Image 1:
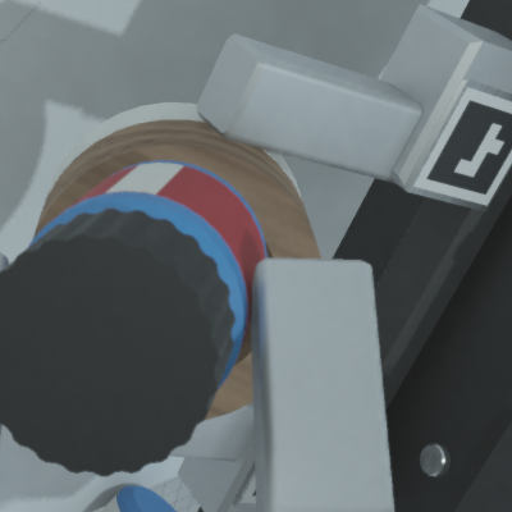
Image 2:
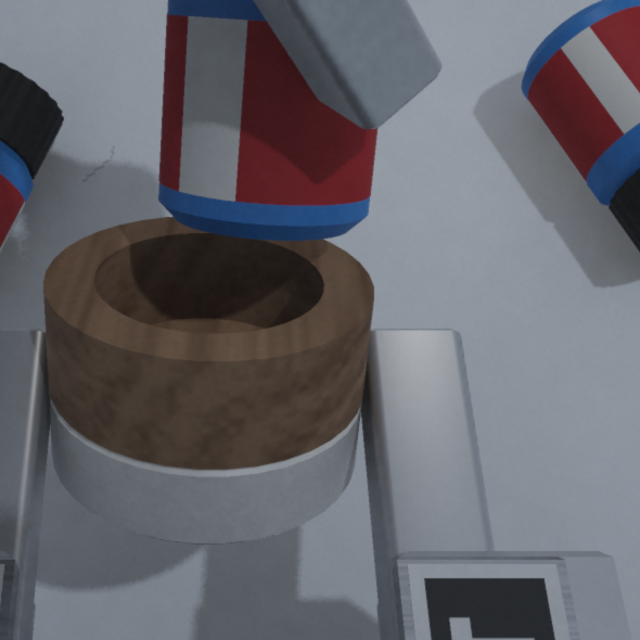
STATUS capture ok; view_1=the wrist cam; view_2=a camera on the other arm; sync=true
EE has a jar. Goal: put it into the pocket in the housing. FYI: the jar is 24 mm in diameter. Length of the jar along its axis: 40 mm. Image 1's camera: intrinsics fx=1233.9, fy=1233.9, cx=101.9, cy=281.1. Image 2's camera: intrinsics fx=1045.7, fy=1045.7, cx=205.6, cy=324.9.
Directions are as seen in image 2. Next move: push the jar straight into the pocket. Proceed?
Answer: Not yet. Tilt the jar's rear end 12 degrees toward the camera, pivoting on its leading end. Shift the jar 6 mm left and 3 mm toward the camera. Then guide it straight in.

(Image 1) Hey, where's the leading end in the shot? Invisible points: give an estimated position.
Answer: (168, 256)

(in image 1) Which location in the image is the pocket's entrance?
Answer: (173, 290)

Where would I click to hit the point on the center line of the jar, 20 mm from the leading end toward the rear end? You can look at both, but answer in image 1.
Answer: (135, 300)

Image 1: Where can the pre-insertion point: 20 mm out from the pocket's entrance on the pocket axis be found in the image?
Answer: (173, 356)

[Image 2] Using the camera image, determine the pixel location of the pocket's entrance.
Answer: (209, 278)

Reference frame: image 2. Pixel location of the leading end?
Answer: (261, 221)

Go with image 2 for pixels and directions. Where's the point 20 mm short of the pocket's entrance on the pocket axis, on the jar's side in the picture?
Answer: (214, 108)

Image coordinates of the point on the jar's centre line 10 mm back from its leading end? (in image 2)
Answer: (268, 134)

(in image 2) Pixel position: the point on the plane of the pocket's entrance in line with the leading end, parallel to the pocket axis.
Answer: (258, 268)

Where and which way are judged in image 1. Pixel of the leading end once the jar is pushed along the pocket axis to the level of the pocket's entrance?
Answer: (168, 240)
